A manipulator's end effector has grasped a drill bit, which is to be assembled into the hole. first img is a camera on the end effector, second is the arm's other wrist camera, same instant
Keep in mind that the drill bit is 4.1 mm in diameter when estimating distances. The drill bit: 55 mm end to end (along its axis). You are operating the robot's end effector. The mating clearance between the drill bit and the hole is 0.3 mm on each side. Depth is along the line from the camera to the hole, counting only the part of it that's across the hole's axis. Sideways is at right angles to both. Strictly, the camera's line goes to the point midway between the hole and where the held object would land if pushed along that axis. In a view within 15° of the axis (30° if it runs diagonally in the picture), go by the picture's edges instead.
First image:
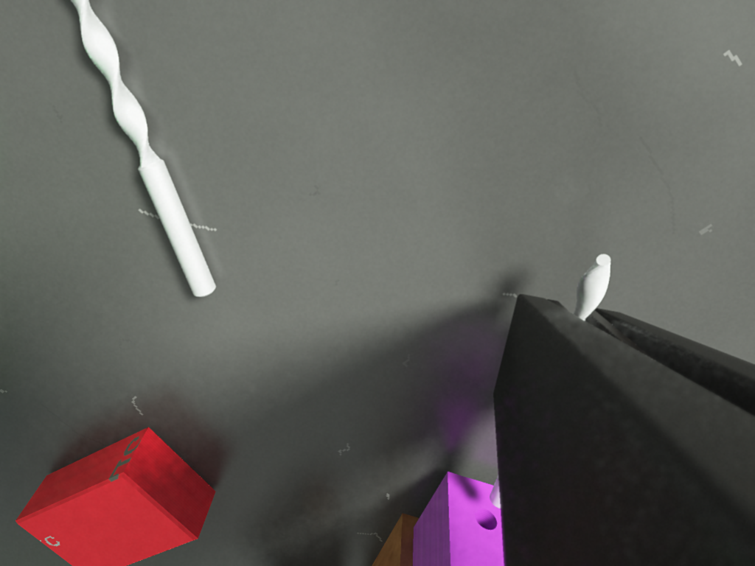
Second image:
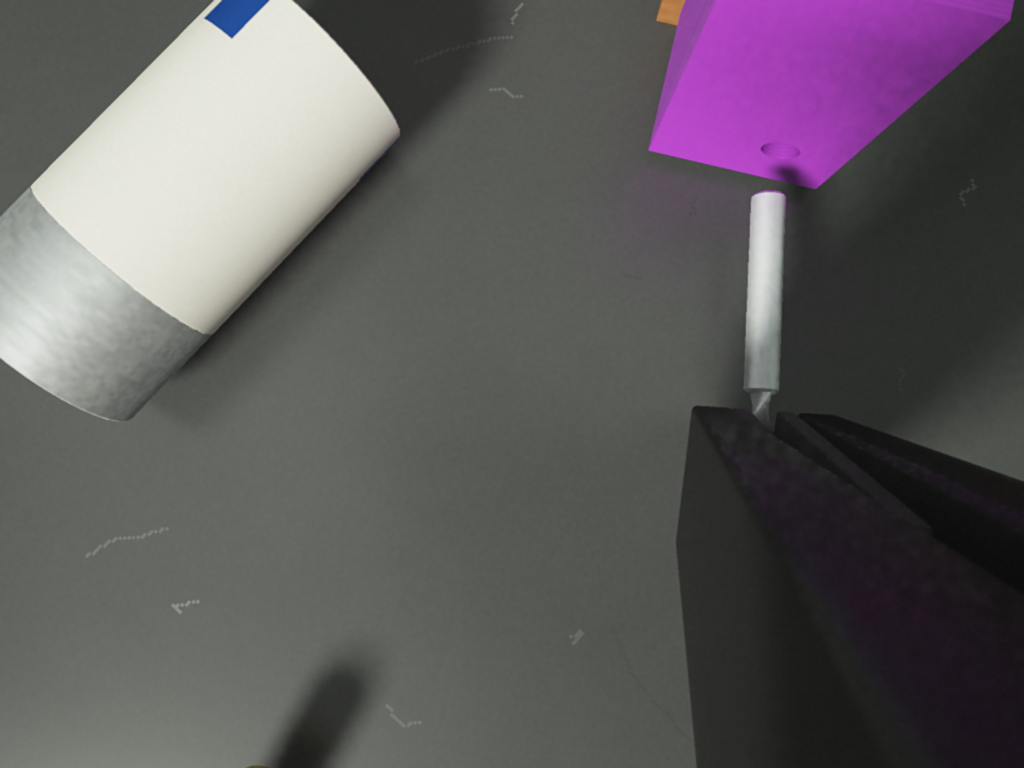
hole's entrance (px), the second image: (780, 150)
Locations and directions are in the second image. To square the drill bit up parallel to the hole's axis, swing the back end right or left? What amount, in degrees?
10 deg left
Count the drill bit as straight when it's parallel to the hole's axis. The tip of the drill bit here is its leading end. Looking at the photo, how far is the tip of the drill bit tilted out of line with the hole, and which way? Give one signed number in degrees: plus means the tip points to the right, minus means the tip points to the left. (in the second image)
-10°
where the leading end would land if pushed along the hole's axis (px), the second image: (778, 151)
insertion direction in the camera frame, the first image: [-0.33, 0.80, 0.51]
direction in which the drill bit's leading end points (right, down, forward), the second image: [0.07, -0.99, 0.10]
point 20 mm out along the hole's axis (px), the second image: (746, 304)
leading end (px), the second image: (768, 194)
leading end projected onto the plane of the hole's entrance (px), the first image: (486, 518)
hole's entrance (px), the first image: (486, 519)
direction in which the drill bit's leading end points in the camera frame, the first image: [-0.17, 0.83, 0.53]
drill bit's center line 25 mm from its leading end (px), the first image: (539, 408)
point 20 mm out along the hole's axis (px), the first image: (532, 453)
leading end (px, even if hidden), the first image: (499, 500)
